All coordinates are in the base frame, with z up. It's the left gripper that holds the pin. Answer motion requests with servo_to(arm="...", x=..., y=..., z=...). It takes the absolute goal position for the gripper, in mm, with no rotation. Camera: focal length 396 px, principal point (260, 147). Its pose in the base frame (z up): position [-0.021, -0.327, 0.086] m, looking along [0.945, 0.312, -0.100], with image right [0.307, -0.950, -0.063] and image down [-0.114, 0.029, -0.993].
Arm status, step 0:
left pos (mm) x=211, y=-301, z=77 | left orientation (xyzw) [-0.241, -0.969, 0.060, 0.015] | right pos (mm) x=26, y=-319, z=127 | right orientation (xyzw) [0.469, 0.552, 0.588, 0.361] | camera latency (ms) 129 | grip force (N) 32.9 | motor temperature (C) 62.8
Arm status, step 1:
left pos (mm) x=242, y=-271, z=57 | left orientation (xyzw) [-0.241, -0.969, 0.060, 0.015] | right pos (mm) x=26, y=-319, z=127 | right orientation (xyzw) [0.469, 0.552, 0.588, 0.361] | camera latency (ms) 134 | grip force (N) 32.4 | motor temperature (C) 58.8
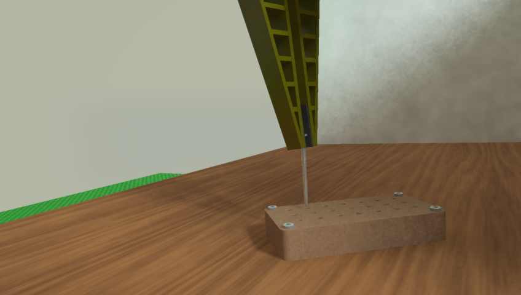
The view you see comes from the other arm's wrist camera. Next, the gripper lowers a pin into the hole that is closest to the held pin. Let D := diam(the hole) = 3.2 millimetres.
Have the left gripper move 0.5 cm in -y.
servo_to(arm="left", x=242, y=-276, z=57)
